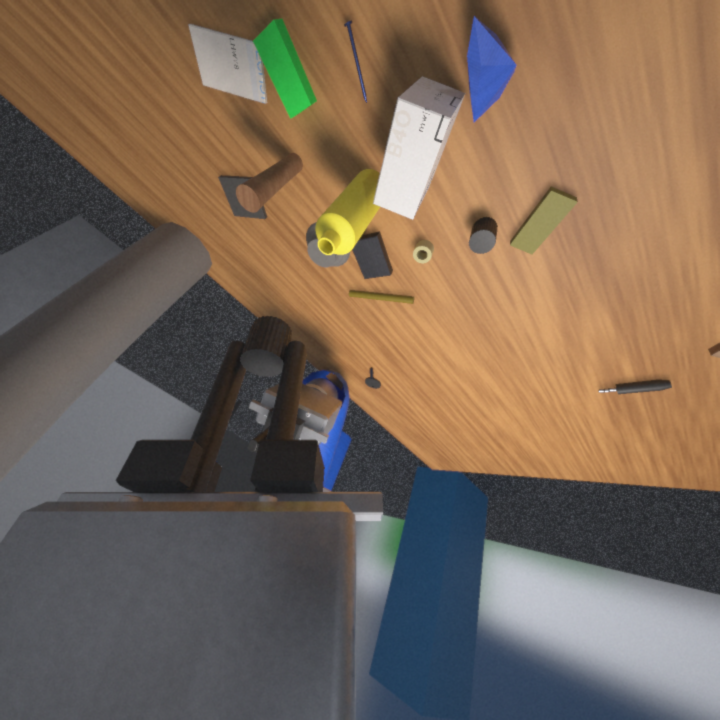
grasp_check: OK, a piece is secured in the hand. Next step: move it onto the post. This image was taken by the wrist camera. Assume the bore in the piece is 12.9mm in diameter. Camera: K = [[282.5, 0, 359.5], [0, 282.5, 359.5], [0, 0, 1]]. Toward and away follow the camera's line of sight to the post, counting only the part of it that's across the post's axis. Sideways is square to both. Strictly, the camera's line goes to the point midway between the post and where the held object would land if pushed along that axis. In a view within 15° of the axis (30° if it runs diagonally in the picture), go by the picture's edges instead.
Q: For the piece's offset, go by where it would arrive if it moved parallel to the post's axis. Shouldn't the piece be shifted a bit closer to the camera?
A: No

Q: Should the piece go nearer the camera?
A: No

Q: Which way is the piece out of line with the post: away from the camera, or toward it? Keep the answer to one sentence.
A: It is out of line toward the camera.

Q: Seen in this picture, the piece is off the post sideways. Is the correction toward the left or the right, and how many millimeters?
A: Toward the left, 3.9 mm

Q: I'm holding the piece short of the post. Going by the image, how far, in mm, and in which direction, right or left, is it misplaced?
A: 3.9 mm, right

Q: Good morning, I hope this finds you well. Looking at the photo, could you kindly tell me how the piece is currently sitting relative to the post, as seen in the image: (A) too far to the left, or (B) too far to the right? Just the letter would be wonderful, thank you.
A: B

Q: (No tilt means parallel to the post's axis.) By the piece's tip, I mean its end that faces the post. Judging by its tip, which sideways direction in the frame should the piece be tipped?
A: Right

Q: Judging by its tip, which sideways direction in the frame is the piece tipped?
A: Left

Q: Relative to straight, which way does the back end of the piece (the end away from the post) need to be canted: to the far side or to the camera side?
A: Far side

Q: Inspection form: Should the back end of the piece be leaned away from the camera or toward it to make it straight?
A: The back end should be leaned 15° away from the camera.

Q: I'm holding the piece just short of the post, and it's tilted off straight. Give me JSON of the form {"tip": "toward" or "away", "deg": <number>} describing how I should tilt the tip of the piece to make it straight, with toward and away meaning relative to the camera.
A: {"tip": "toward", "deg": 15}
